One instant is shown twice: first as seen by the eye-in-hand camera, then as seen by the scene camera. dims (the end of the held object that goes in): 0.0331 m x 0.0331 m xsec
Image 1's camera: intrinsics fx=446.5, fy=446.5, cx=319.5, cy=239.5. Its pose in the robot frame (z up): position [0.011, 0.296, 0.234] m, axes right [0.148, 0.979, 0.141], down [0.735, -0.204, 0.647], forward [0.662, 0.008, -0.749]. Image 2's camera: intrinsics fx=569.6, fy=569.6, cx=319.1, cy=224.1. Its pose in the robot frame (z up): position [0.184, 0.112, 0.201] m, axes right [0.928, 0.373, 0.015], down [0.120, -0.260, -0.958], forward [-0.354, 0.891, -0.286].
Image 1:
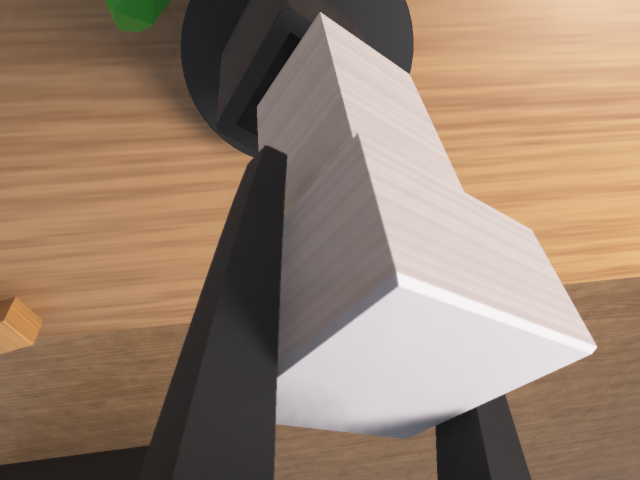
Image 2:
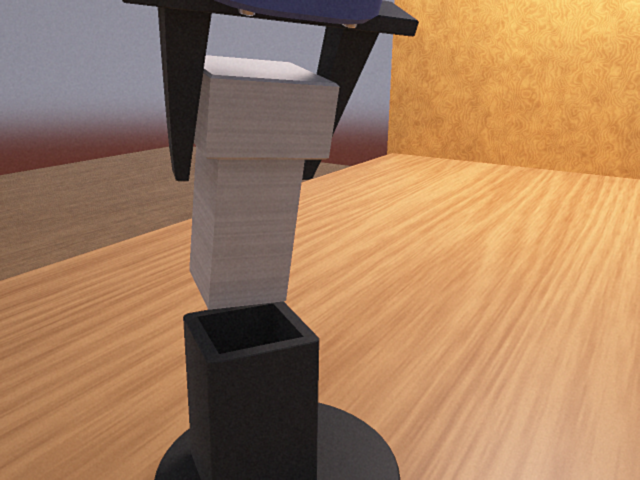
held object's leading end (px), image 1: (332, 90)
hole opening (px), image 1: (306, 107)
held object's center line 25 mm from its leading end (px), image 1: (344, 142)
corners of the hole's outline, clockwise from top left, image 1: (290, 31), (378, 90), (319, 168), (235, 124)
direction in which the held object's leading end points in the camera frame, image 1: [-0.11, -0.76, 0.64]
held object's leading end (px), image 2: (236, 285)
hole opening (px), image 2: (248, 326)
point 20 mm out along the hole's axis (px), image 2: (247, 281)
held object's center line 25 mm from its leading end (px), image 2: (241, 232)
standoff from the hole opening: 13.7 mm
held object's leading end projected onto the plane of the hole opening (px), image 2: (237, 314)
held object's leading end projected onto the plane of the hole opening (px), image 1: (325, 73)
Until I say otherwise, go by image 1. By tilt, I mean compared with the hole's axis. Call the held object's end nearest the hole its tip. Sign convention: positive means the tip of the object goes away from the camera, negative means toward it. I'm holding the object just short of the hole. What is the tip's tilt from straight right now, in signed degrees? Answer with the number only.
-8.1
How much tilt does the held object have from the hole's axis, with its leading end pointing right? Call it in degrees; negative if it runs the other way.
4.1
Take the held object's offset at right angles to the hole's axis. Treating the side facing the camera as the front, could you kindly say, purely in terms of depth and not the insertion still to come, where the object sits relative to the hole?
In front of it
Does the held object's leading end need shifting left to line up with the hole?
yes
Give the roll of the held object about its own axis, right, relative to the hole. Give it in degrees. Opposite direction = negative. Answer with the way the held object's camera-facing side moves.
0.0
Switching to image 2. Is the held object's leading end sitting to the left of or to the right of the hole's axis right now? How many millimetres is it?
4.7 mm left
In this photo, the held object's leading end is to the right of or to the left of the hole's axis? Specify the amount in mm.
4.7 mm left
